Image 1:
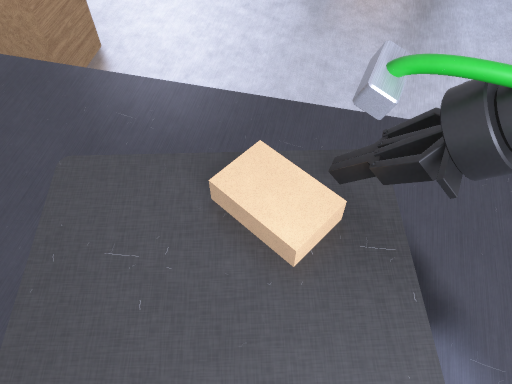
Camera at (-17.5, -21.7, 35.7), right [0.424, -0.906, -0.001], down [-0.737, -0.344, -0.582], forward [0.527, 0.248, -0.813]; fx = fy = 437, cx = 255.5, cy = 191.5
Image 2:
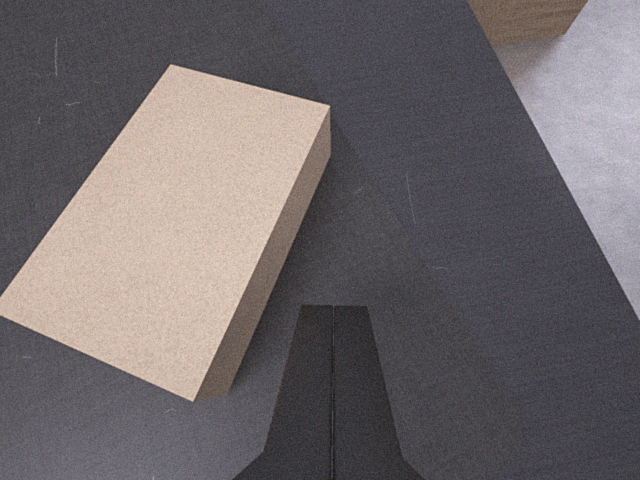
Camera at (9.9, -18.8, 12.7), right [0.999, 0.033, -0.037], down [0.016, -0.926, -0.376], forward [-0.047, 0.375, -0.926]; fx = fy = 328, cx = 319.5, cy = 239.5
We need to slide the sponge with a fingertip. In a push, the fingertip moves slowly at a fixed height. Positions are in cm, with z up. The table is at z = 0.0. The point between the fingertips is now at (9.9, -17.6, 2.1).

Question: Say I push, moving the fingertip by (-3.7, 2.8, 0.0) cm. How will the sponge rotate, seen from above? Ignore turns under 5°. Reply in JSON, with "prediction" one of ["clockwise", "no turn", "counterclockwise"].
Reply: {"prediction": "no turn"}

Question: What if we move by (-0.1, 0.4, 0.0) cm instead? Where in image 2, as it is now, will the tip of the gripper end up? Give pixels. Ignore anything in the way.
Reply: (330, 319)

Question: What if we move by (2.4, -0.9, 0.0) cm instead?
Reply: (415, 366)

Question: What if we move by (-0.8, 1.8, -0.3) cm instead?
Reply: (310, 277)

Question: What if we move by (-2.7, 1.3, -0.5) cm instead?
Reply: (254, 292)
